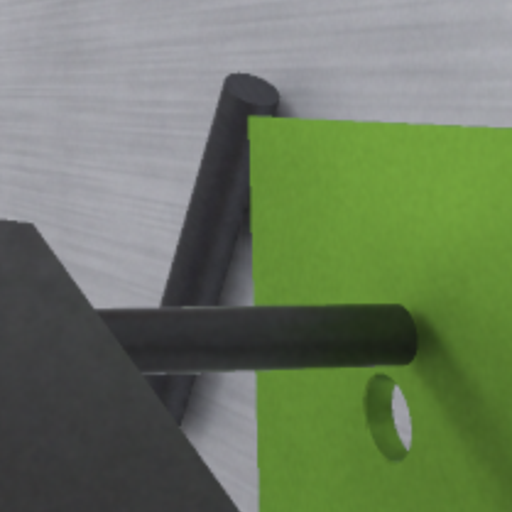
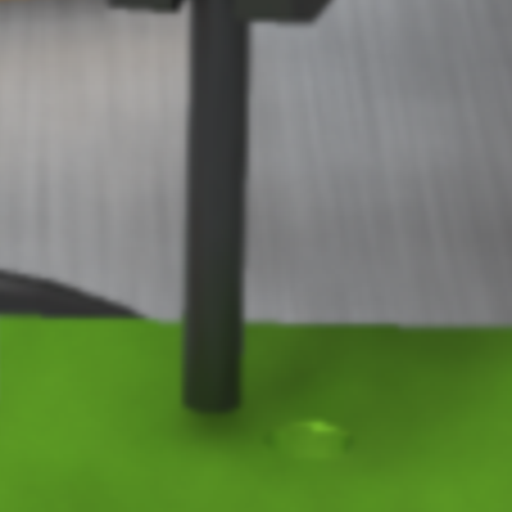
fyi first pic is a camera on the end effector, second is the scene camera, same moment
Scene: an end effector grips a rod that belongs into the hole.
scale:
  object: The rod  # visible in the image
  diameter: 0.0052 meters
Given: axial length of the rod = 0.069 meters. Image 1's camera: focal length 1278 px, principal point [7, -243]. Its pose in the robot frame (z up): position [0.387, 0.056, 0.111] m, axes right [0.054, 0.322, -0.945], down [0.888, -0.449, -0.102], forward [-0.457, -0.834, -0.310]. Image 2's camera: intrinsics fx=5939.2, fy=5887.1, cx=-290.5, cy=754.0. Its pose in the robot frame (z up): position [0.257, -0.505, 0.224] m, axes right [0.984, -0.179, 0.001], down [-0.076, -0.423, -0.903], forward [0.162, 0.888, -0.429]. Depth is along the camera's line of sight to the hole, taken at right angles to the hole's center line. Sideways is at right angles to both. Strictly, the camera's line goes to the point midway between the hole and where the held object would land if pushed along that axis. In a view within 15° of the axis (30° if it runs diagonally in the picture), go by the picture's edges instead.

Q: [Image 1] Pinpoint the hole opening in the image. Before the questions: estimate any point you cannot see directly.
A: [386, 418]
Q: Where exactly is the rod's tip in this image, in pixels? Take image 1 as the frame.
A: [400, 334]
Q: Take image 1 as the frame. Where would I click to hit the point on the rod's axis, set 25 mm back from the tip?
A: [151, 340]
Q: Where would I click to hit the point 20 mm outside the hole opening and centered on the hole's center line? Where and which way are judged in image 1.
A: [193, 431]
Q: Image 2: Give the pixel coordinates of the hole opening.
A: [309, 441]
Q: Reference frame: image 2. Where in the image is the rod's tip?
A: [211, 402]
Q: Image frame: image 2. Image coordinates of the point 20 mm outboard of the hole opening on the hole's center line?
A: [320, 218]
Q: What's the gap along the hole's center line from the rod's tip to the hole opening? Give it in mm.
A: 1.4 mm
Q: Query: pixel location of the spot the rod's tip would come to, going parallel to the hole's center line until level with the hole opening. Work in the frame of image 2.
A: [210, 417]
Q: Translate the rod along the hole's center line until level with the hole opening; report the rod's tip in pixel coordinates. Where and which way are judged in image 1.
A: [413, 333]
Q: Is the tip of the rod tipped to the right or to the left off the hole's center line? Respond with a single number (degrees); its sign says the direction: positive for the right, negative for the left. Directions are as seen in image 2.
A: +1
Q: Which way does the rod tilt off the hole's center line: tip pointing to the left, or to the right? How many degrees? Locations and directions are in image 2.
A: right, 1°
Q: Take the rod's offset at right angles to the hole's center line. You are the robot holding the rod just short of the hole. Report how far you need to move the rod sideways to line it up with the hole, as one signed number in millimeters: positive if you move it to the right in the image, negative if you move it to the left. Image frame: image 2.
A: +8.4 mm
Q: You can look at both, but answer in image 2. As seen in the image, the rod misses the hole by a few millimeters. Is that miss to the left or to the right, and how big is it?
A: To the left, 8.4 mm
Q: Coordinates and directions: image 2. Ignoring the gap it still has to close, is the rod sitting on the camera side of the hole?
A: No
